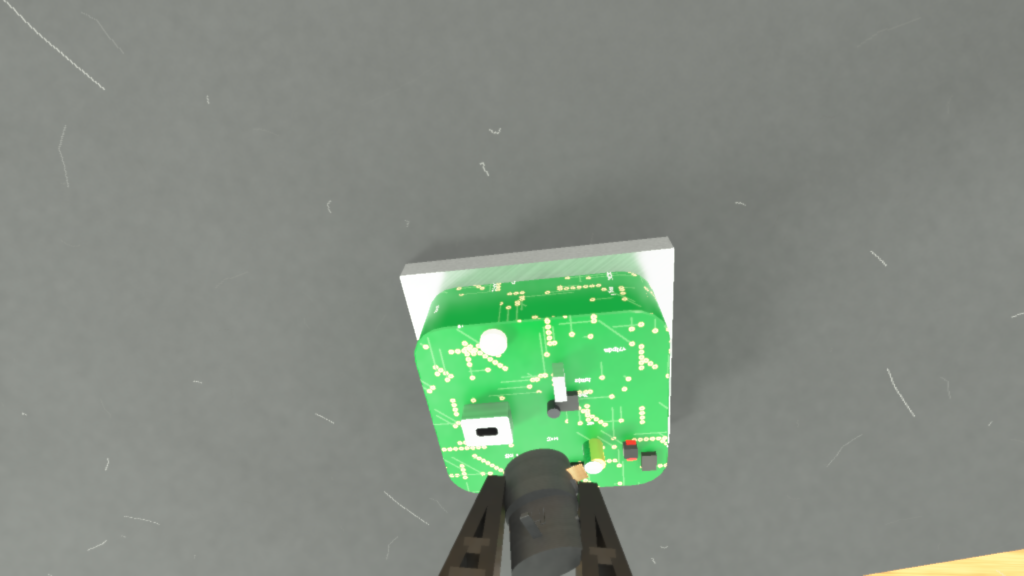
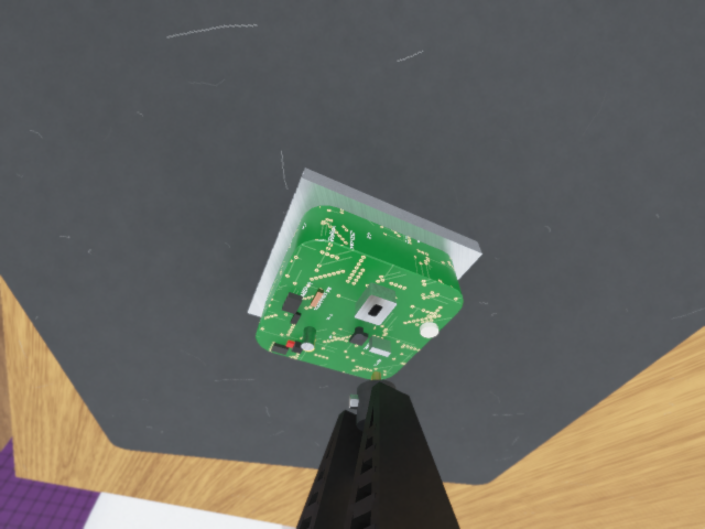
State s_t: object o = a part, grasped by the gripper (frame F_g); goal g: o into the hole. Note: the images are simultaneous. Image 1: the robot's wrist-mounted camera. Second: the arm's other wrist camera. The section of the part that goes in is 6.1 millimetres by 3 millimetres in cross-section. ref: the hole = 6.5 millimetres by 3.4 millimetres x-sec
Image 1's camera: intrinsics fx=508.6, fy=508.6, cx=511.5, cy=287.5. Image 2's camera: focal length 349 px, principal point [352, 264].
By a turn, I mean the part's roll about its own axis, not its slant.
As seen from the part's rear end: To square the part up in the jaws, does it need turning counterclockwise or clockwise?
Clockwise
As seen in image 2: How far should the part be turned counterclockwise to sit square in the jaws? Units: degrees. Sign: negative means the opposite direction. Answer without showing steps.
-26
